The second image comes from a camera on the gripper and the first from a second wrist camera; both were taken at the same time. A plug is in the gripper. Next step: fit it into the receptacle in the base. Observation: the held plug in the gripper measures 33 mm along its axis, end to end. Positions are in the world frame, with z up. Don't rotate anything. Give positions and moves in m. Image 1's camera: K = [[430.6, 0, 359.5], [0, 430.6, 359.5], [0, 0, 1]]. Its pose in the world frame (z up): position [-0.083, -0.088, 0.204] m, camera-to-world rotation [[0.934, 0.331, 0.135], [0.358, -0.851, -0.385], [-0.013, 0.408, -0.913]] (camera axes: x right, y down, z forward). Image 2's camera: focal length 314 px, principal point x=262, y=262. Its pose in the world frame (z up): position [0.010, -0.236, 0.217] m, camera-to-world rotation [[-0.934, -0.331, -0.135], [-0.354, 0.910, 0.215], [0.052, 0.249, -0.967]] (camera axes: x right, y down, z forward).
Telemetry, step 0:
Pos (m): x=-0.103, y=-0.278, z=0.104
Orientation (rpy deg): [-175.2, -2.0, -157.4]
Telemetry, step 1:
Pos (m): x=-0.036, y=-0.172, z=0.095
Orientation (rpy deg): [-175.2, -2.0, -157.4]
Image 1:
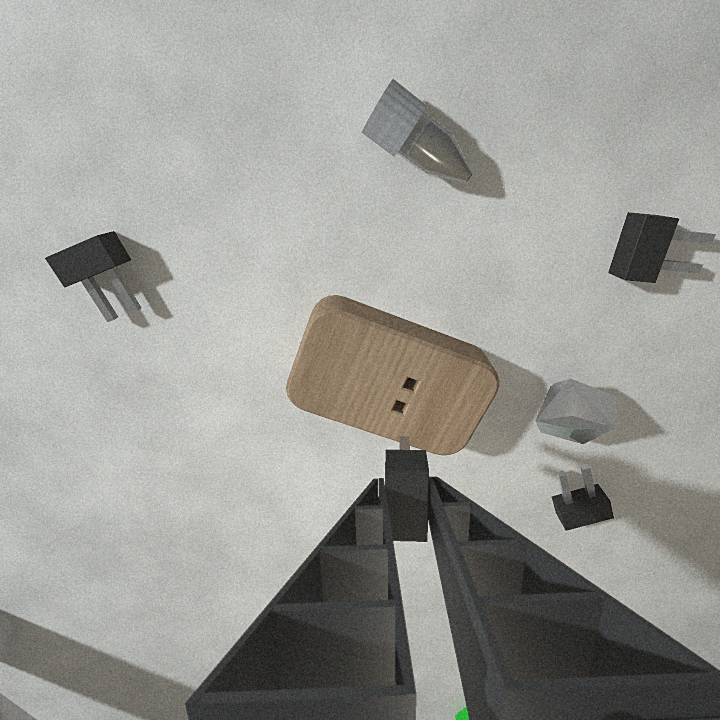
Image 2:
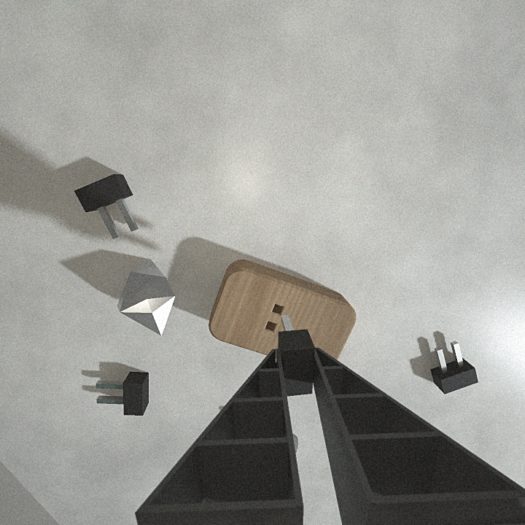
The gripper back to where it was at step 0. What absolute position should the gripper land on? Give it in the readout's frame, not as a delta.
x=-0.103, y=-0.278, z=0.104
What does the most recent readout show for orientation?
[-175.2, -2.0, -157.4]
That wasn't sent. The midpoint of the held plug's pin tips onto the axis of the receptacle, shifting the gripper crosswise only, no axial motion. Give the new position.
x=-0.036, y=-0.163, z=0.095
